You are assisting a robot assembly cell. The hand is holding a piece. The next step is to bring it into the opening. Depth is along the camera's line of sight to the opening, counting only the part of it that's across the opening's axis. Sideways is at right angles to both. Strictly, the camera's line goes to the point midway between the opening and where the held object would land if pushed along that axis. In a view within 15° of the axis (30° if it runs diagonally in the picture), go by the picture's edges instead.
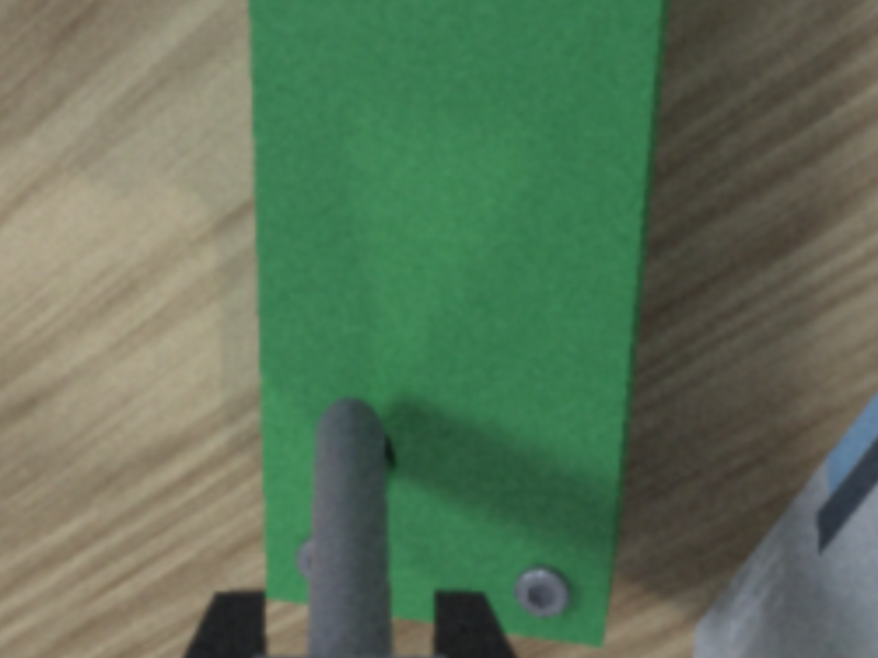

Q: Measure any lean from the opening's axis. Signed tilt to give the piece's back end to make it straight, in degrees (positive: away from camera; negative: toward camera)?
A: +5°
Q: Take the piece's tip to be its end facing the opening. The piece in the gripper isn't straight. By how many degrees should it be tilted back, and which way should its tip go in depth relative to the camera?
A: 5°, tip toward the camera
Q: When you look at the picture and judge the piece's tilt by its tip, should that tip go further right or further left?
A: The tip should go further right.
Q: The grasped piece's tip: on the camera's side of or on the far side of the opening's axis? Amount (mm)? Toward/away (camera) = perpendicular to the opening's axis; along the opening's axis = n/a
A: camera's side, 4 mm
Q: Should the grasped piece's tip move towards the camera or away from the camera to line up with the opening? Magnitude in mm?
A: away, 4 mm
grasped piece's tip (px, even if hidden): [349, 437]
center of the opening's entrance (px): [360, 462]
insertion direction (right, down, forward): [0.24, -0.43, 0.87]
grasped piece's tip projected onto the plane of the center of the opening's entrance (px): [360, 416]
